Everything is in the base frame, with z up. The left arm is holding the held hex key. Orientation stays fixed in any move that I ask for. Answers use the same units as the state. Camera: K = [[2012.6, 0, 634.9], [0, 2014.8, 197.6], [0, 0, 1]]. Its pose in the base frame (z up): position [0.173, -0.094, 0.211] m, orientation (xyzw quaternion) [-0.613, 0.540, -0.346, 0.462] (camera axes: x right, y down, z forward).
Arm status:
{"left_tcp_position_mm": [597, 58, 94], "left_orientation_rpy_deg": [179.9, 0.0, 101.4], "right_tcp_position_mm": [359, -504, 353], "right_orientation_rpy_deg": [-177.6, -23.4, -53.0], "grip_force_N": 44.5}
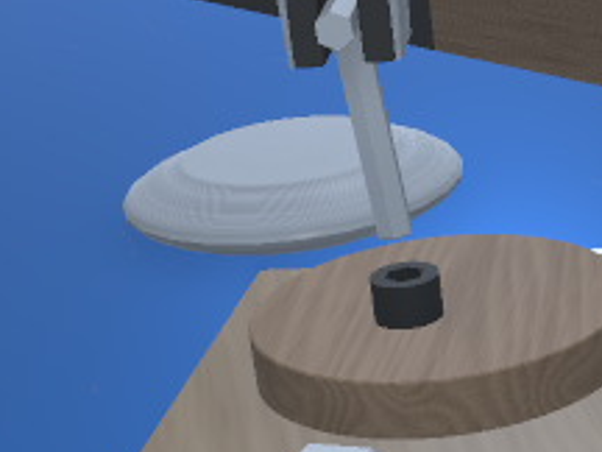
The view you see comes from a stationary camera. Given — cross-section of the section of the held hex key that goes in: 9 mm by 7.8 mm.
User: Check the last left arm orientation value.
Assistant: [179.9, 0.0, 101.4]
